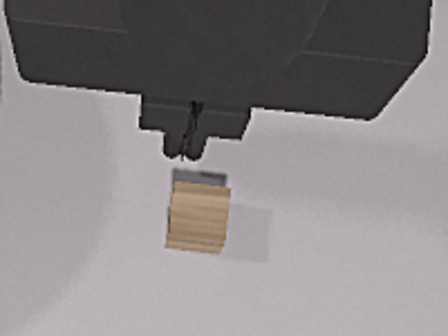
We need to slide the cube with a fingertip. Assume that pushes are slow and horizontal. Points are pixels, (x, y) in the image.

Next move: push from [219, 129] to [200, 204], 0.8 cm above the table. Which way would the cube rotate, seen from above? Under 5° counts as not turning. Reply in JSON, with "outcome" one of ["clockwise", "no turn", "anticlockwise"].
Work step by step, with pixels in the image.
In the image, it goes mostly down.
The center of mass is at [197, 218].
The push's line passes through the center of mass.
Pushing down, through the center of mass, slides it with almost no turn.
Answer: {"outcome": "no turn"}
